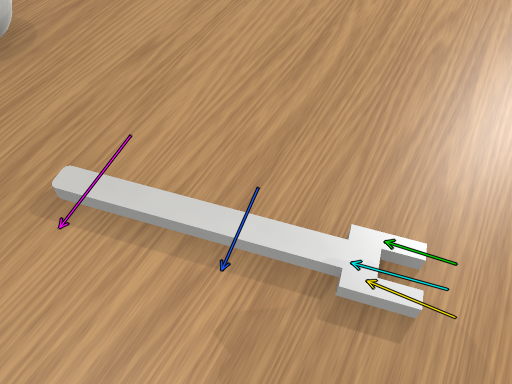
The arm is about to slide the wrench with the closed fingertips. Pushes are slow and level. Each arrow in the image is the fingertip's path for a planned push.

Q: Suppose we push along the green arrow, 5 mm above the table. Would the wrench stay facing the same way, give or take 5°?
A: Yes.
